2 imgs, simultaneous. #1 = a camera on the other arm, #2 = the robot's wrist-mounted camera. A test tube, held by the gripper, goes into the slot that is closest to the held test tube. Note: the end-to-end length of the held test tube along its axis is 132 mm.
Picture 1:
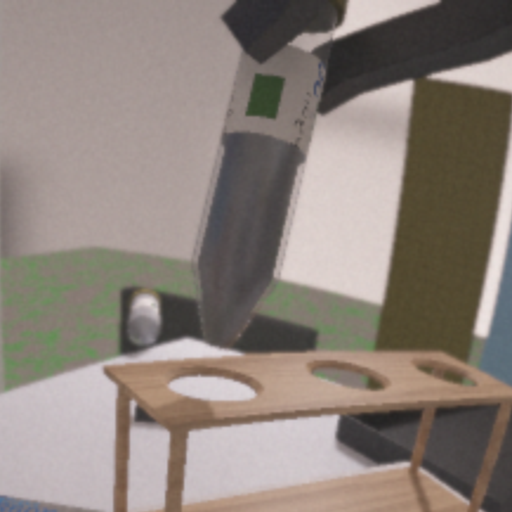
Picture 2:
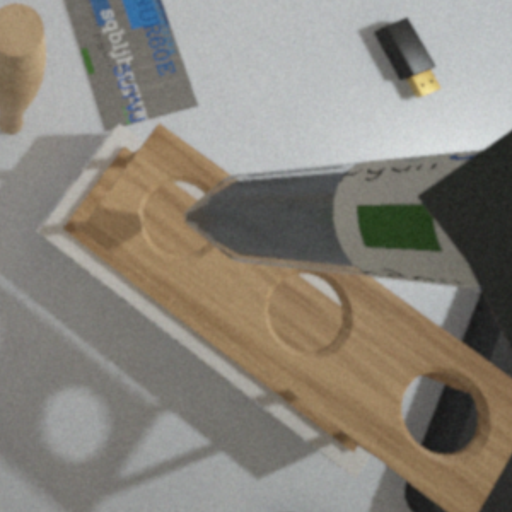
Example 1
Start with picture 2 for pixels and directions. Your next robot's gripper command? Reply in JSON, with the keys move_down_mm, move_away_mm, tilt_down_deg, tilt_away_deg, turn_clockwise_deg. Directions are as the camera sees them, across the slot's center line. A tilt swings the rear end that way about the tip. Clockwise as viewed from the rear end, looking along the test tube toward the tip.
{"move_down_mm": 0.0, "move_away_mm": -0.1, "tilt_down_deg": -2, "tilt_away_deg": -19, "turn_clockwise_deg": 0}

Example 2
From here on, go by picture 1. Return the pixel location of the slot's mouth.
(212, 382)

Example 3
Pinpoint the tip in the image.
(216, 349)

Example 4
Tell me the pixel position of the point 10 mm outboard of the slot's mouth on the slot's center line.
(215, 351)

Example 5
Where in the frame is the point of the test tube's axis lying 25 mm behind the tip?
(235, 270)

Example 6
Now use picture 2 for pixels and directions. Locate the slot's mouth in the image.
(181, 217)

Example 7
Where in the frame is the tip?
(191, 217)

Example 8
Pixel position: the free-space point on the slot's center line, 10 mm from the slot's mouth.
(190, 217)

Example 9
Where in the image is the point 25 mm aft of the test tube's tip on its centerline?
(245, 217)

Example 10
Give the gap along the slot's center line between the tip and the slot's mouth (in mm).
10.6

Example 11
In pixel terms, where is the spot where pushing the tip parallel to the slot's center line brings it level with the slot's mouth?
(181, 218)

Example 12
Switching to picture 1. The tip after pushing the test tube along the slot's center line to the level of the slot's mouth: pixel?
(213, 382)

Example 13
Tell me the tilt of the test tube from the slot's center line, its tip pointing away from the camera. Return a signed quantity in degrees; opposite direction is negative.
-17

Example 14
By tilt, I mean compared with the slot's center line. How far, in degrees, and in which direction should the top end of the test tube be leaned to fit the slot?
8° to the left

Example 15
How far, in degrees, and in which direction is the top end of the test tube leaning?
8° to the right

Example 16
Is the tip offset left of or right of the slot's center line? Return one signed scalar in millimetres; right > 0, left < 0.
0.1
